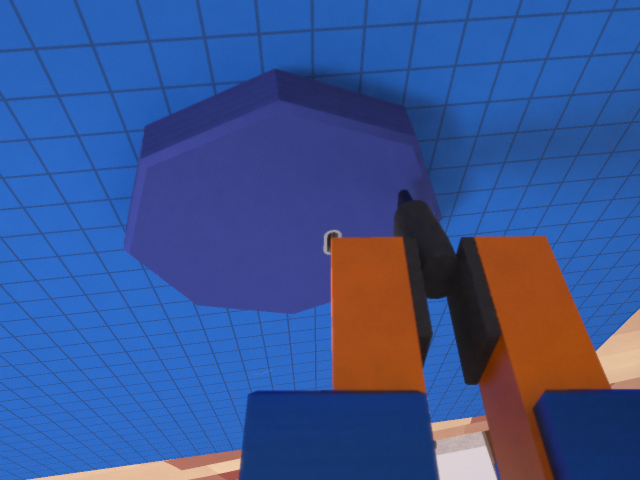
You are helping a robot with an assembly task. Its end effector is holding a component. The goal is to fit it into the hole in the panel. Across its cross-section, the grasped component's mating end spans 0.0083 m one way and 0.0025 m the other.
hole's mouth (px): [332, 242]
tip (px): [402, 205]
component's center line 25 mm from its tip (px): [438, 274]
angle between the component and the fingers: 14°
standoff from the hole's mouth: 4.1 mm
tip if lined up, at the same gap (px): [334, 255]
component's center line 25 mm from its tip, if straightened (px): [433, 301]

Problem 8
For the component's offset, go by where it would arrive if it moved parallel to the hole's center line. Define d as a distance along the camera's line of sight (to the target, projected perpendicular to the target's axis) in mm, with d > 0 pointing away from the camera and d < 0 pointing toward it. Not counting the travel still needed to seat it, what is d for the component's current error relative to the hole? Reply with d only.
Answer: -12.8

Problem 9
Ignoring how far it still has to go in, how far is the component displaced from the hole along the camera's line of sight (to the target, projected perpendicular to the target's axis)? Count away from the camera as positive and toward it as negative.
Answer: -12.8 mm

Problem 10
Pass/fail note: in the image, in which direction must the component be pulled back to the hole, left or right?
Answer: Left

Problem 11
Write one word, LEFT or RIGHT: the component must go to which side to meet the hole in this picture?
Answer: LEFT

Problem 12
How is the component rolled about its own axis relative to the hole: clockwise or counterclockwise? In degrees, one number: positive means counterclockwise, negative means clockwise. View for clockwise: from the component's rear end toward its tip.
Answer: 1

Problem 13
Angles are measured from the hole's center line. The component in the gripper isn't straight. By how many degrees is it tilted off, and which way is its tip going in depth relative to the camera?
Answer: 18°, tip away from the camera

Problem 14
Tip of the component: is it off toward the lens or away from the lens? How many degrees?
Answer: Away from the lens, 18°
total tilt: 18°
